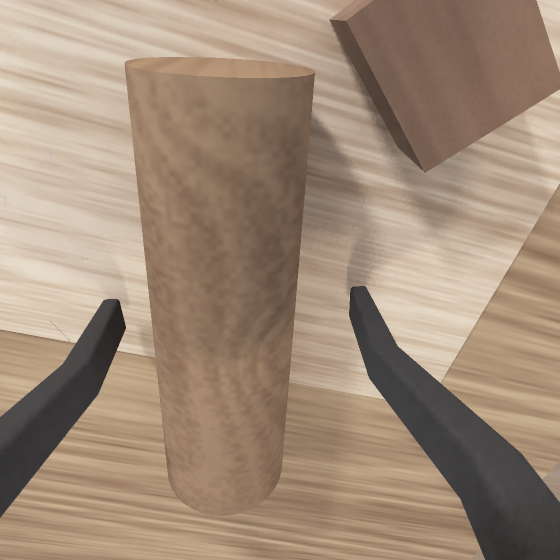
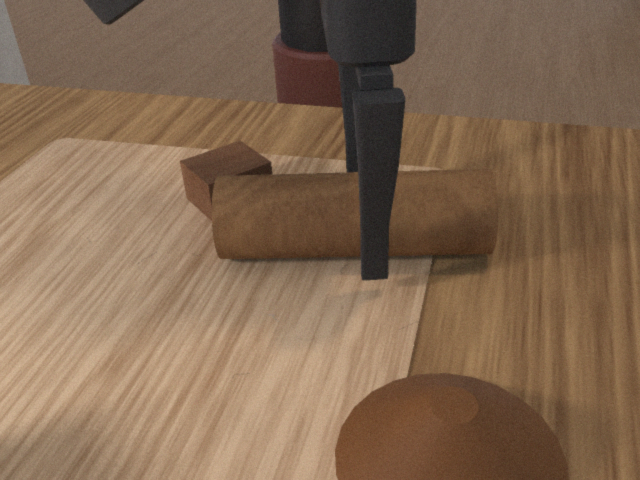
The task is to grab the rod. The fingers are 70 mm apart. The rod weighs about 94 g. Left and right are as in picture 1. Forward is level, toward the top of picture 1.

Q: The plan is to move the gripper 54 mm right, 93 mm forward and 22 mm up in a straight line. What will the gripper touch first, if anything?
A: The rod
